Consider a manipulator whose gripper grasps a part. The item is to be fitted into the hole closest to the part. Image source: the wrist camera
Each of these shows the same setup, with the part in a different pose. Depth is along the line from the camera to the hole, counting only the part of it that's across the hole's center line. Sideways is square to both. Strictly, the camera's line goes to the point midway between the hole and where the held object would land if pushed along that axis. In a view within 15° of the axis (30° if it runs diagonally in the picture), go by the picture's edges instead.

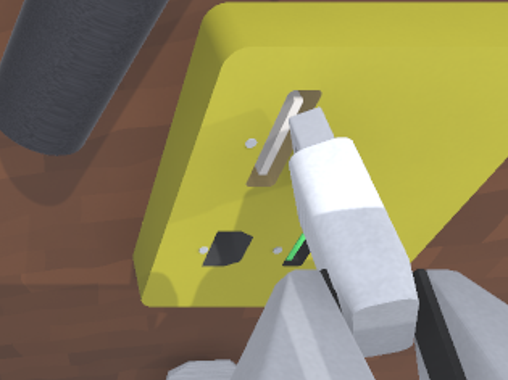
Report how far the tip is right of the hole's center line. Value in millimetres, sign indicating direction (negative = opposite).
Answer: 3.5

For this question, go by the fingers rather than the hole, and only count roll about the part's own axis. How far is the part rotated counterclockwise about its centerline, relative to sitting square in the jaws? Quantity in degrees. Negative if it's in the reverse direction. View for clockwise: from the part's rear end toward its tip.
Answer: 29.7

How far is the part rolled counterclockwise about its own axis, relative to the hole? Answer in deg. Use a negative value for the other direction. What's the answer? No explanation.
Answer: 29.7

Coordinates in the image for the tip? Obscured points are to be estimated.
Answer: (309,150)

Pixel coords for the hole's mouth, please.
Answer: (281,142)

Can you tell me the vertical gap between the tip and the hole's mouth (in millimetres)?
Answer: 2.7 mm

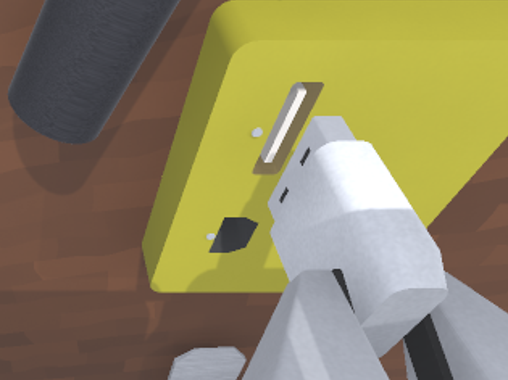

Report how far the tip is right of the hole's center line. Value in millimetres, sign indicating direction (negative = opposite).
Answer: 0.0

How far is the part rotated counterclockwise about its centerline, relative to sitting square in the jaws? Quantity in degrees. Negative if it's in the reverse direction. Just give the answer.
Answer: 0.0

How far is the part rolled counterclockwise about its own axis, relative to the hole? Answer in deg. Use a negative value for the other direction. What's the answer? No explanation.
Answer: 0.0

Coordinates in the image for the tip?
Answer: (301,163)

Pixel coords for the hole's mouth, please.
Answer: (285,131)

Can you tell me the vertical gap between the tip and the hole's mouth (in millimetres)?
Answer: 9.7 mm

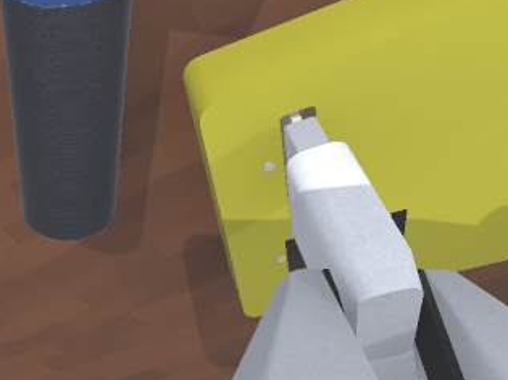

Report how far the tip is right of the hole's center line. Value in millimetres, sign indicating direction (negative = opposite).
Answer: -0.3

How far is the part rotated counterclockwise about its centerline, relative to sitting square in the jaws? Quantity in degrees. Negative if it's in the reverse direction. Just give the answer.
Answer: 25.6

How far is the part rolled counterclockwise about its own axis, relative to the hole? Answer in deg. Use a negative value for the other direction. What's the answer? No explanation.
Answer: 0.0

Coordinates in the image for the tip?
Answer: (302,163)

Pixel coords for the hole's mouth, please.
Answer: (300,156)

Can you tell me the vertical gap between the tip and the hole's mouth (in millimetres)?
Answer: 1.9 mm

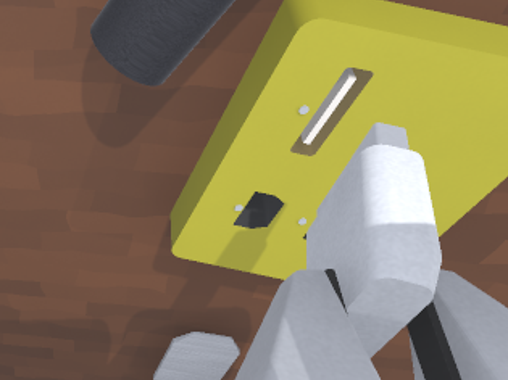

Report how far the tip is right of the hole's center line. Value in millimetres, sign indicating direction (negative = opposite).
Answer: 1.3

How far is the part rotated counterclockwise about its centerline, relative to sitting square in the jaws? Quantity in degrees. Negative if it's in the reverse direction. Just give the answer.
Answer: -2.3

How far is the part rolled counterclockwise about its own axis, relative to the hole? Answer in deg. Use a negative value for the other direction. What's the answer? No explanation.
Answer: 5.4

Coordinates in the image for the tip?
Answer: (357,172)

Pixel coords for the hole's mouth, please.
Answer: (328,114)

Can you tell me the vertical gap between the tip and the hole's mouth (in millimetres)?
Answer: 24.9 mm

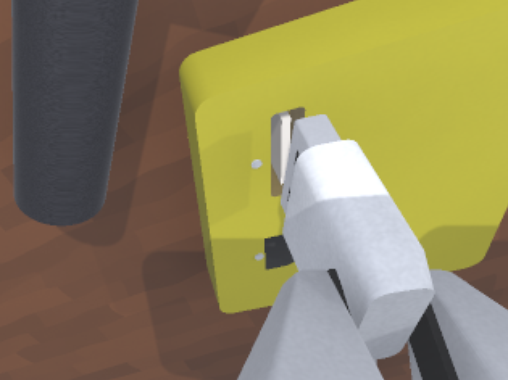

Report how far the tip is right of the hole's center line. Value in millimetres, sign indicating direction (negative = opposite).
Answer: 1.7

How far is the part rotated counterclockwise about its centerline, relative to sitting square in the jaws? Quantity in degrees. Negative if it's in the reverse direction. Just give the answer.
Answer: 15.5

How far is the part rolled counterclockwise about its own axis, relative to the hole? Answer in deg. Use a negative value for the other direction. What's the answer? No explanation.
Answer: -5.6

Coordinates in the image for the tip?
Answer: (301,161)

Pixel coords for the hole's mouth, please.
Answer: (286,155)

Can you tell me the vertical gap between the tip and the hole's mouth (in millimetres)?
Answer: 5.3 mm

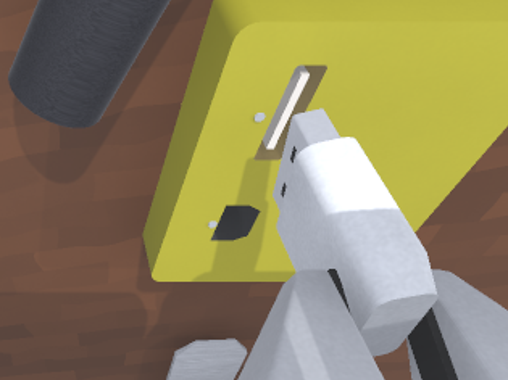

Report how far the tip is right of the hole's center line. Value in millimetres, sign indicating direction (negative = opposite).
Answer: -1.9

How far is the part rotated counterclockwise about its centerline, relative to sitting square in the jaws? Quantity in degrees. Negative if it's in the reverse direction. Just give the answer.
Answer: 13.7

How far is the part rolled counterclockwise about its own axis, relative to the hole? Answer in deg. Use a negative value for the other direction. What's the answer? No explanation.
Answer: 13.8

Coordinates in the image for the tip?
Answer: (295,155)

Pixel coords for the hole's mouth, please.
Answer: (288,116)

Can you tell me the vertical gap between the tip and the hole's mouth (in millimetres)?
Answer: 11.5 mm
